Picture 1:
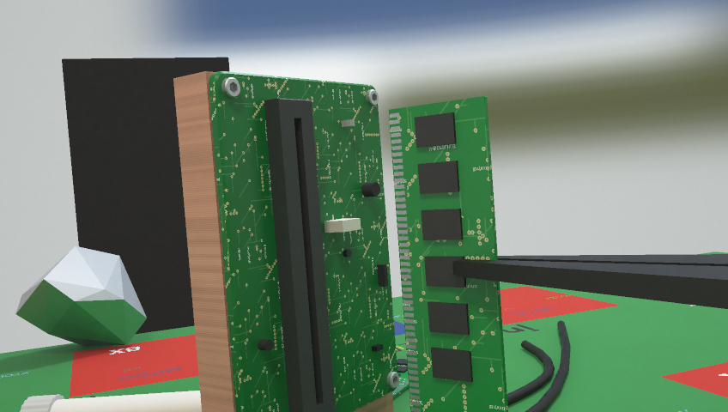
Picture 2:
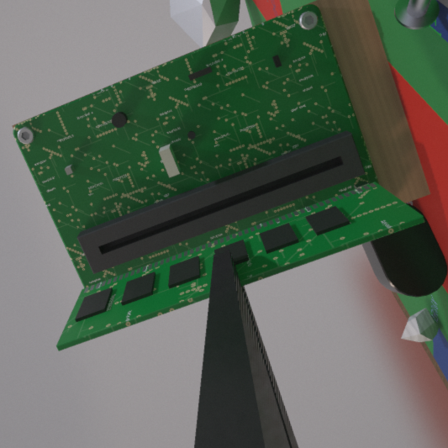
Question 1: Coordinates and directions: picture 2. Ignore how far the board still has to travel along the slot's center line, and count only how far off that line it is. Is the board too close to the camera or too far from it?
Too close
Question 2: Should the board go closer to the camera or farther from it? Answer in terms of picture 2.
Farther
